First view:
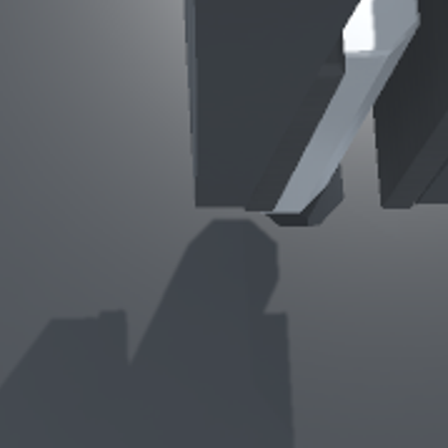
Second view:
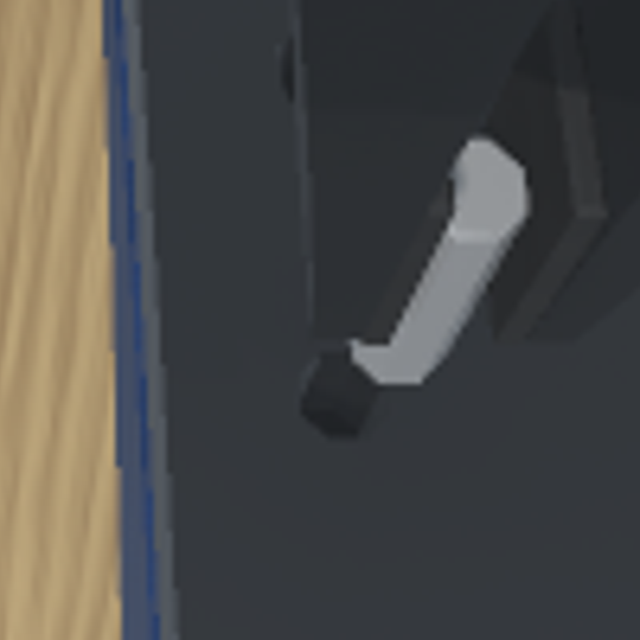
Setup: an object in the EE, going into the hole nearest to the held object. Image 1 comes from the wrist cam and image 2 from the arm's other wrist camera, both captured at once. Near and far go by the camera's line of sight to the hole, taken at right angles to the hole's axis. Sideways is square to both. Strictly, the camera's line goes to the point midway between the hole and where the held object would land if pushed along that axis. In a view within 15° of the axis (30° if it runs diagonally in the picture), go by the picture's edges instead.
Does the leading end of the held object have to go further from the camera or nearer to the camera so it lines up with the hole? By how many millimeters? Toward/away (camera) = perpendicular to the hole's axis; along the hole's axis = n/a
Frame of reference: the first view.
2.9 mm further
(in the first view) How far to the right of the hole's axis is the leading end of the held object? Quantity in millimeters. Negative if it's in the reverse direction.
-1.8
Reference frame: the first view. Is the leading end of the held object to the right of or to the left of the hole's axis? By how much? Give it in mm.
1.8 mm left
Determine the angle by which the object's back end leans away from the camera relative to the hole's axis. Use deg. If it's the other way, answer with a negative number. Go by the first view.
1
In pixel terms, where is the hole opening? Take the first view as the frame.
(296, 182)
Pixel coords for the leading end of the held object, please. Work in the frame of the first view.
(277, 170)
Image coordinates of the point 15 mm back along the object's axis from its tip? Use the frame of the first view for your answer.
(319, 86)
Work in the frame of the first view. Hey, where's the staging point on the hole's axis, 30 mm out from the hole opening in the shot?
(385, 16)
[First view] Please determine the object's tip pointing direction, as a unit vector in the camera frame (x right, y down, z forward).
[0.02, 0.24, 0.97]
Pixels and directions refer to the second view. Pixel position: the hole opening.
(344, 394)
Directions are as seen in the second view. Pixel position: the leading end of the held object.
(395, 341)
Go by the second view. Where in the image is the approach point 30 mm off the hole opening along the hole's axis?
(420, 231)
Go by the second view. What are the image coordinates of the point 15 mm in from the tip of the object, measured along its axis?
(434, 263)
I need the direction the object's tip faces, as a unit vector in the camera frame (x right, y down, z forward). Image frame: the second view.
[0.02, 0.24, 0.97]
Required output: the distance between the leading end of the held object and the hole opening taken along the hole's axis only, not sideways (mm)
7.1
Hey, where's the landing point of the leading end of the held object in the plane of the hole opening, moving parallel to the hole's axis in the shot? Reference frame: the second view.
(378, 375)
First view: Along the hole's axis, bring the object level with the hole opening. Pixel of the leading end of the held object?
(261, 202)
